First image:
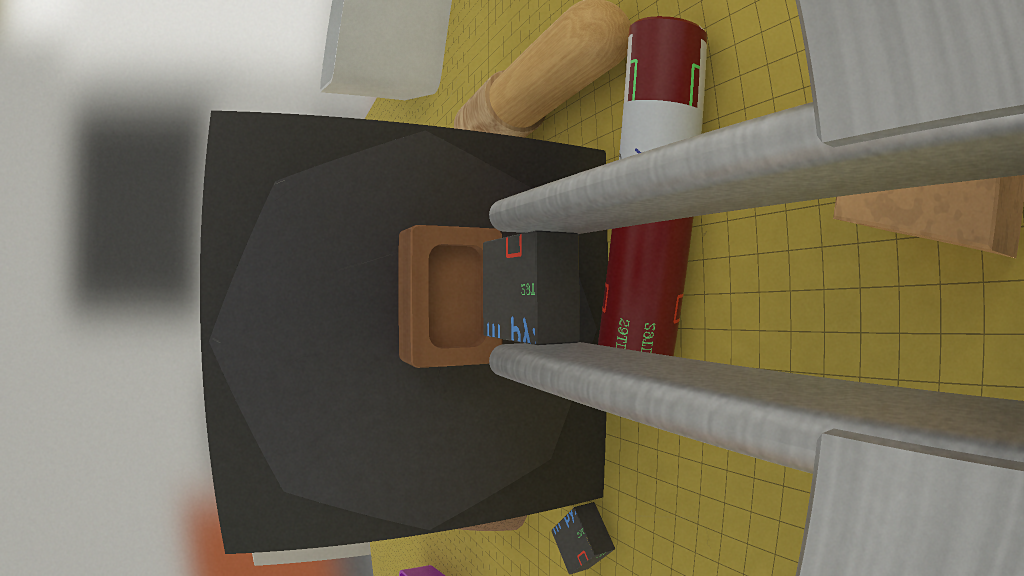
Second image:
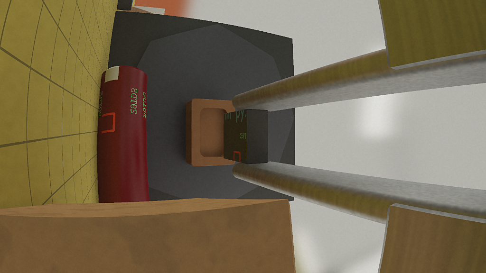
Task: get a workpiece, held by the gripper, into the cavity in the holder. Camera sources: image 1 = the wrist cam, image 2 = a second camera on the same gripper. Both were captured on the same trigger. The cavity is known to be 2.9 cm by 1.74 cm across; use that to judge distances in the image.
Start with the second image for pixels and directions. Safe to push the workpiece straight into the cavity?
Yes. It's lined up and straight, so slide it straight in.

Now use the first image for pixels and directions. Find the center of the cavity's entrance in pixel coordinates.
(458, 296)

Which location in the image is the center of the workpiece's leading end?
(502, 288)

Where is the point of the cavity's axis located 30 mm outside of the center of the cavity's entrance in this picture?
(504, 297)

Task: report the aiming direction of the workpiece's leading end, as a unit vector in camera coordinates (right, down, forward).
[-0.45, 0.01, 0.89]

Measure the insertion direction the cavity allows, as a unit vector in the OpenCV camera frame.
[-0.45, 0.00, 0.89]

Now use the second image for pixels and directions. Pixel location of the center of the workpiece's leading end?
(232, 136)

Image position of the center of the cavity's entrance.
(213, 132)

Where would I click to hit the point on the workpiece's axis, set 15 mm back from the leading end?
(246, 136)

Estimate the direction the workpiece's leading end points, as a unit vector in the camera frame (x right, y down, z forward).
[-0.44, -0.01, 0.90]

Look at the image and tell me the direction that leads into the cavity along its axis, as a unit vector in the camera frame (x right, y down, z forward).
[-0.44, 0.00, 0.90]

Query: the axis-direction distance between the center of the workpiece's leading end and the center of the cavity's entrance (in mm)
28.2

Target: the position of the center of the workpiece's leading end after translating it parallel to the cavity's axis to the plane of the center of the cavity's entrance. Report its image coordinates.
(213, 135)

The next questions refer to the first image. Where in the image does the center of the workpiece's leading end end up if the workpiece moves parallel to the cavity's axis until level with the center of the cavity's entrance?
(459, 288)

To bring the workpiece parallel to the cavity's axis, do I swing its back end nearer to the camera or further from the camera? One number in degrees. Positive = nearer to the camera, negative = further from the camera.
0
